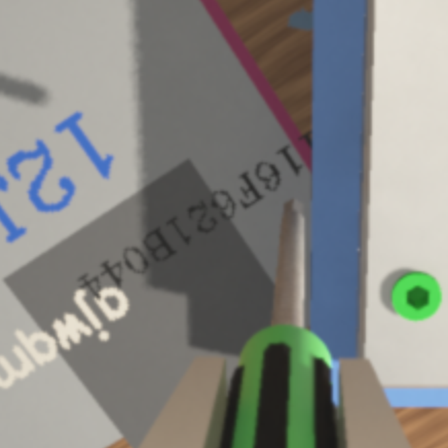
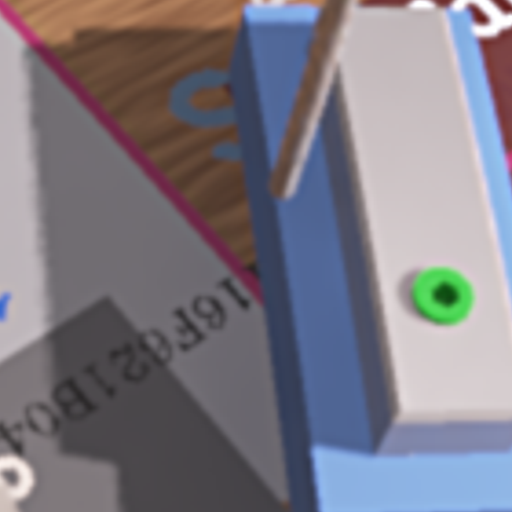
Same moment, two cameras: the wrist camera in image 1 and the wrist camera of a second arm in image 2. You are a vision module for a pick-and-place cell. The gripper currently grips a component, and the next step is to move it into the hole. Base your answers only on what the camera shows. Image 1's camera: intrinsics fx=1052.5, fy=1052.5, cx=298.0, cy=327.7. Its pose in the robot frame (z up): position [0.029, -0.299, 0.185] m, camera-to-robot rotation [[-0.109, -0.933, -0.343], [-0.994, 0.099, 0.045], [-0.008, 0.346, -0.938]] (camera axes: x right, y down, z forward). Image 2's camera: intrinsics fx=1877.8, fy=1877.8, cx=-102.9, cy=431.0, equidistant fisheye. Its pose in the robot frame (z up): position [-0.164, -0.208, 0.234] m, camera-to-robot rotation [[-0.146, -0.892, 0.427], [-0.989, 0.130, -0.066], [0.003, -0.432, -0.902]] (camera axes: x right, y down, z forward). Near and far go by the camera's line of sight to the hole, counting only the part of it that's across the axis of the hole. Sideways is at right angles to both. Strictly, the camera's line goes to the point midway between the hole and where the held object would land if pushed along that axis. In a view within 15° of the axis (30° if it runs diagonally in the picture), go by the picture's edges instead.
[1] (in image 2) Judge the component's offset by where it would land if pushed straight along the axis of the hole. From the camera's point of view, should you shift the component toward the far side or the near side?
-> The near side
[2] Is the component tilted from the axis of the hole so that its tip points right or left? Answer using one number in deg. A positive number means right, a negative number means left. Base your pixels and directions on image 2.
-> 0.0
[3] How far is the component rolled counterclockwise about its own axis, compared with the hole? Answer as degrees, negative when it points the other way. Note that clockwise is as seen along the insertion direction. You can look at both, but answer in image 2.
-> 0.0
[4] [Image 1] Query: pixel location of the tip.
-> (293, 208)
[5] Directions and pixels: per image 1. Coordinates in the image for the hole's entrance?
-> (417, 297)
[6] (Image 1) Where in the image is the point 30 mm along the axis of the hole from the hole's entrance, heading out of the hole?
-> (434, 354)
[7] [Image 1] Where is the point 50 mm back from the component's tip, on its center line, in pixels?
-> (289, 292)
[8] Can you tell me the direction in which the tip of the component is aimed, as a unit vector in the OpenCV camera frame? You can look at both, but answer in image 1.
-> [0.01, -0.35, 0.94]
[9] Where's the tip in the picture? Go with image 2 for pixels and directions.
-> (280, 189)
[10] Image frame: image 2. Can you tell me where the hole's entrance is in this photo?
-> (444, 293)
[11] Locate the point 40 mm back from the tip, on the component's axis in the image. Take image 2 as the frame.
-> (330, 33)
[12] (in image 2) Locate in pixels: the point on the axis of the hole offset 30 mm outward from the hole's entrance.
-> (497, 187)
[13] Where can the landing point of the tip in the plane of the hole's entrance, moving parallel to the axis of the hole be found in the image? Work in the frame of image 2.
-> (278, 195)
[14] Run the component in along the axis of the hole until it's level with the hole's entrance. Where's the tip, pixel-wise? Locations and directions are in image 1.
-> (293, 206)
